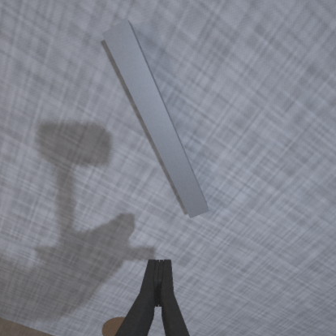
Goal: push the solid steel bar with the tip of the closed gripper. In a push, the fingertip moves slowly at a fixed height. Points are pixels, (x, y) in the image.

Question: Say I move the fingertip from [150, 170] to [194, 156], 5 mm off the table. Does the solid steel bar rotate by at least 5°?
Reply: Yes.

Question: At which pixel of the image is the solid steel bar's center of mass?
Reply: [165, 135]

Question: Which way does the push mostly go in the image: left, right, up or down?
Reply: right
